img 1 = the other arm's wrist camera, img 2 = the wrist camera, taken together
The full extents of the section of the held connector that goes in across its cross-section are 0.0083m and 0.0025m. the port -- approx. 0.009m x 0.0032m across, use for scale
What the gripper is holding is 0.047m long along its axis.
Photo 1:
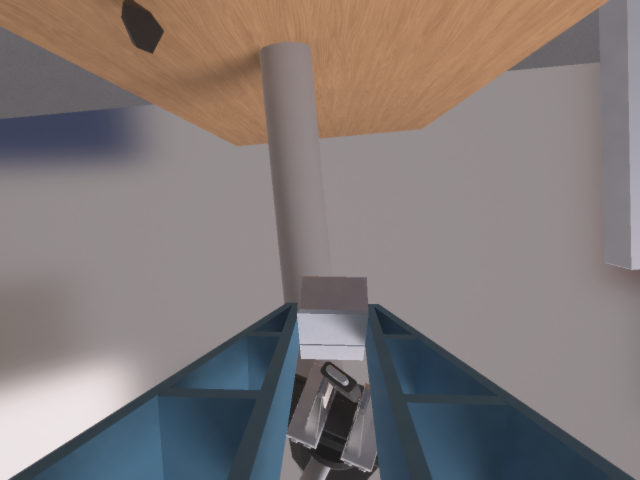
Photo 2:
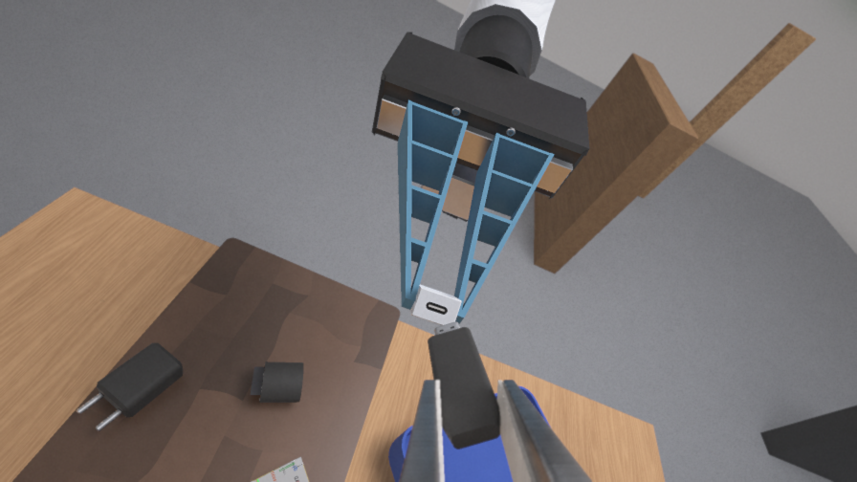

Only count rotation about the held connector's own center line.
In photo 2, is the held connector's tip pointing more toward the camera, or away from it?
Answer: Away

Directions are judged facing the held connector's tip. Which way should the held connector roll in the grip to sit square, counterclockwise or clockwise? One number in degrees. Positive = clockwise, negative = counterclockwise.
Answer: -15

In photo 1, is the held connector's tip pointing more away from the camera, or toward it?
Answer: Toward

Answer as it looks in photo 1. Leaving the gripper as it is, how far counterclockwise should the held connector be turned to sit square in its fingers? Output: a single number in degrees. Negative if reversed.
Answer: +15

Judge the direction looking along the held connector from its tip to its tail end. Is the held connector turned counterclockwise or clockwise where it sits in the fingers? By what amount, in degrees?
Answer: 15 deg clockwise
